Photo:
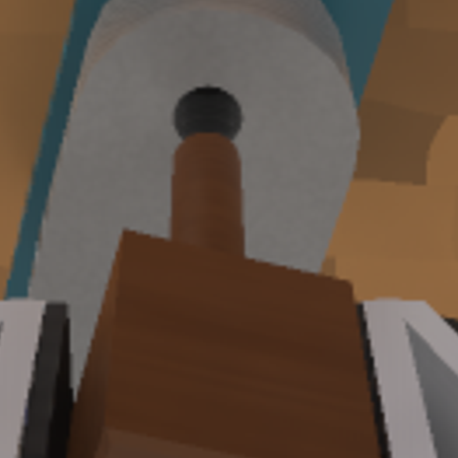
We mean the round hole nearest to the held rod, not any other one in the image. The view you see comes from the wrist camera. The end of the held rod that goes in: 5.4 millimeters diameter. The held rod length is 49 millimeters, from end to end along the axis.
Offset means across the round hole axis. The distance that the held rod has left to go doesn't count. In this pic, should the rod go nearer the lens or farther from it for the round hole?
Nearer
